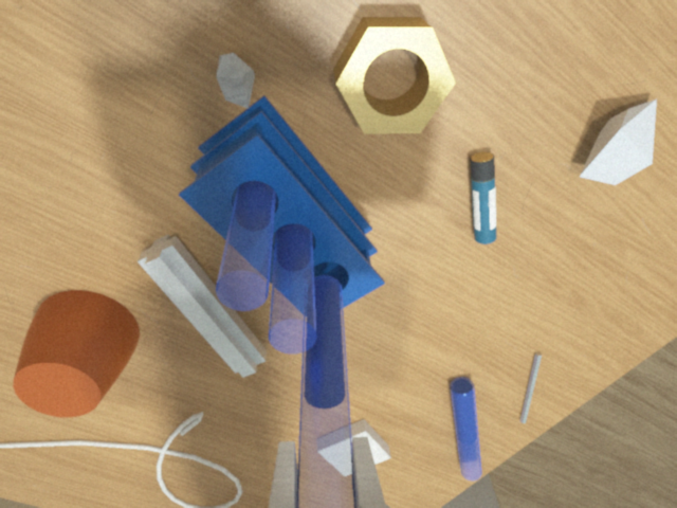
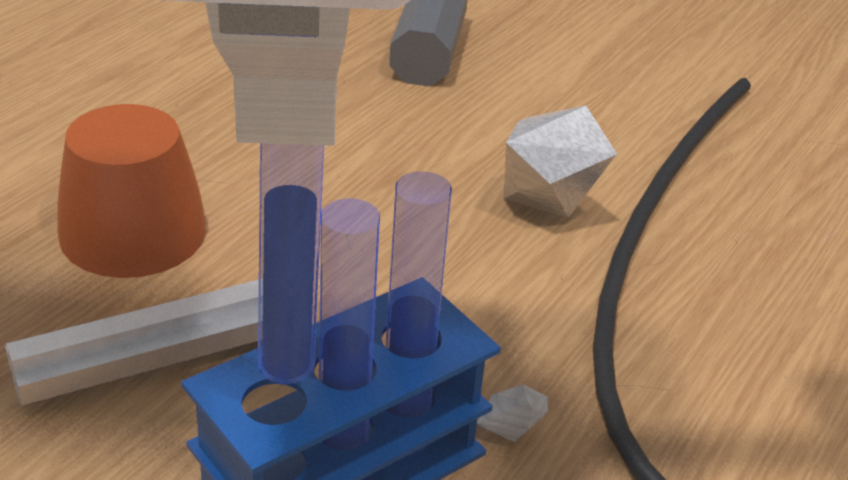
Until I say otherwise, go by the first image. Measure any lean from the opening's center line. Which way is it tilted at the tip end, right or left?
right
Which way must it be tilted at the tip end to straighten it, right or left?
left
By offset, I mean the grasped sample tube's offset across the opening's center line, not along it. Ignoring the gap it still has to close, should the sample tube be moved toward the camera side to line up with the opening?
No
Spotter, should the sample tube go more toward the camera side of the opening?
No
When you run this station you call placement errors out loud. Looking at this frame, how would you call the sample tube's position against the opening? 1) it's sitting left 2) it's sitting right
1
